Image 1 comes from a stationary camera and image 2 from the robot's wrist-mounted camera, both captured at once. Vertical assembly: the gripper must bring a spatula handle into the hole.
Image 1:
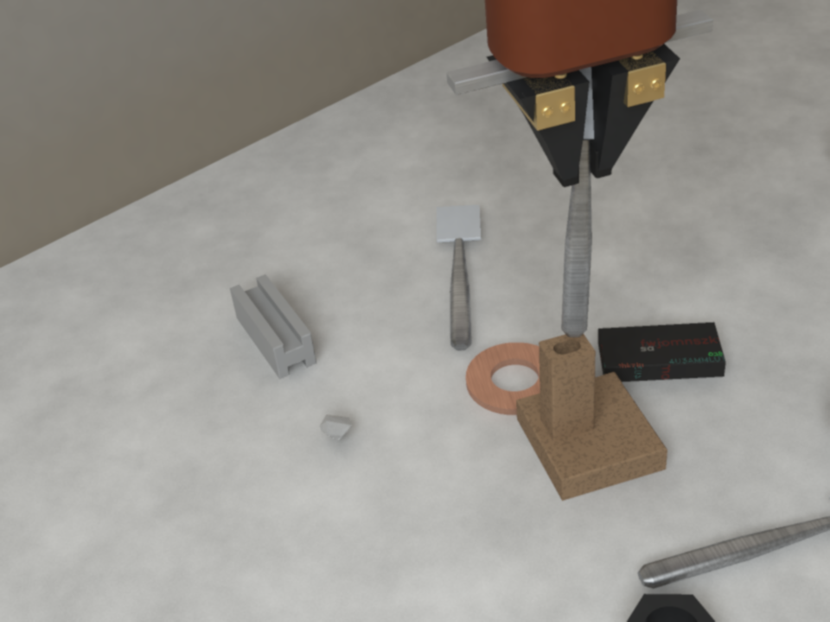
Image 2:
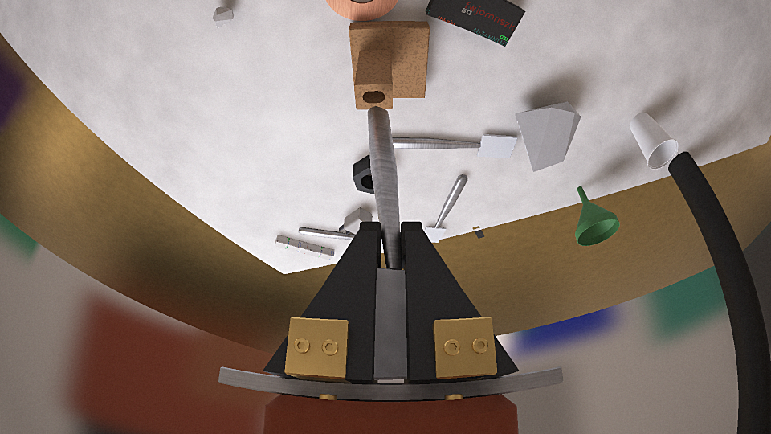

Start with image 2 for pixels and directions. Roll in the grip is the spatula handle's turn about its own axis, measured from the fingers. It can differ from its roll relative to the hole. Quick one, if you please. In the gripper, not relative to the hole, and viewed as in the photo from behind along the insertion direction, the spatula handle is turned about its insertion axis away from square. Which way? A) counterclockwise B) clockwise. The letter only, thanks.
B
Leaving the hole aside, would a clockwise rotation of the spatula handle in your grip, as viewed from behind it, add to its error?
Yes
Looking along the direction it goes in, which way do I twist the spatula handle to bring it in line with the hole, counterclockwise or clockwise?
Twist it 19° counterclockwise.
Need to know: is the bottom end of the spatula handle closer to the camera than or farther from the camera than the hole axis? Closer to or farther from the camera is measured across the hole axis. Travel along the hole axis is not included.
Farther
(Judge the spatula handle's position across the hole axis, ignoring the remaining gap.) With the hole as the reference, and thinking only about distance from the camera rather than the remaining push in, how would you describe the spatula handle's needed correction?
Closer to the camera
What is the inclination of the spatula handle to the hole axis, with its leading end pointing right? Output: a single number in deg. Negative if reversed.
-4
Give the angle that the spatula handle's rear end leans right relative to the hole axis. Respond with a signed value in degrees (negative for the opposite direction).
+4
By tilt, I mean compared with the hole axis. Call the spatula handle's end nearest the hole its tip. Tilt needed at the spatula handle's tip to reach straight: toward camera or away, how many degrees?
Toward, 3°
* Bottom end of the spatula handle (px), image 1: [573, 334]
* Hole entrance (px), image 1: [566, 347]
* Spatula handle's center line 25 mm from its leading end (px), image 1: [575, 293]
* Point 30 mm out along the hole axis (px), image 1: [566, 301]
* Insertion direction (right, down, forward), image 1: [0.09, 0.77, 0.64]
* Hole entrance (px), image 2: [373, 97]
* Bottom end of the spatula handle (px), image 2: [377, 110]
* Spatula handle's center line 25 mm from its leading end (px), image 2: [380, 133]
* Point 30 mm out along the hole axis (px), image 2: [372, 125]
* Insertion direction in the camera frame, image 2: [-0.01, -0.82, 0.58]
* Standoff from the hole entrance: 10.3 mm
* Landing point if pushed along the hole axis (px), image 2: [377, 101]
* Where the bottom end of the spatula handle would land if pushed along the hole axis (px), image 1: [573, 349]
